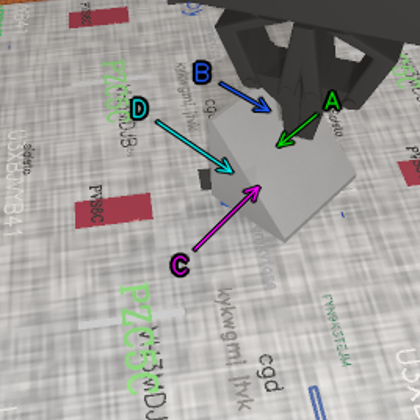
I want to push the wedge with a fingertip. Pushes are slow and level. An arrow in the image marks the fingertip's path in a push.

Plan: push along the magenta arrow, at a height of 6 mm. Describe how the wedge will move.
It slides along with almost no turn.
